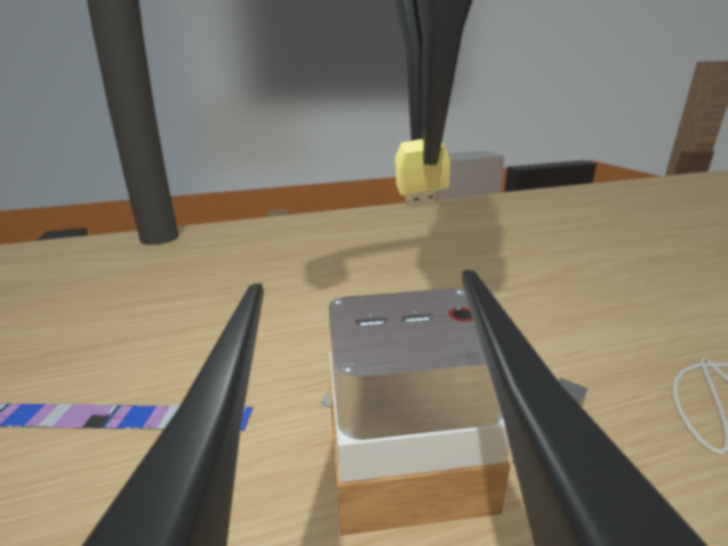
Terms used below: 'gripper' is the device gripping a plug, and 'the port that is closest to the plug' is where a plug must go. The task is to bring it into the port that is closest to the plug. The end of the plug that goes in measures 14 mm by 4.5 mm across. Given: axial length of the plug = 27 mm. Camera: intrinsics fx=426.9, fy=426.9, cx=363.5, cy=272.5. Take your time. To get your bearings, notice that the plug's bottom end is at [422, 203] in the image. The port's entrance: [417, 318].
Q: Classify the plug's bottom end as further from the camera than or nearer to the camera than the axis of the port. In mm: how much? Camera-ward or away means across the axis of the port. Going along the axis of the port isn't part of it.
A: Further, 0.8 mm

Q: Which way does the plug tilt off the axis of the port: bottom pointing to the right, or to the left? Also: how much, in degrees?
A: Right, 2°

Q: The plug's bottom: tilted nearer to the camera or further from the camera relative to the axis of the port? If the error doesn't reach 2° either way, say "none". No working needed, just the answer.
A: Further
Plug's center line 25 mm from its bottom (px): [422, 150]
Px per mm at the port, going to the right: 2.1
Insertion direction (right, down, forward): [0.02, 0.90, 0.43]
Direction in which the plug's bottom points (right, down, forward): [0.09, 0.71, 0.70]

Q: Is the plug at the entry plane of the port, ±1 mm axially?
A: No
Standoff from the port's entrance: 56.9 mm
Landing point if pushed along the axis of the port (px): [417, 317]
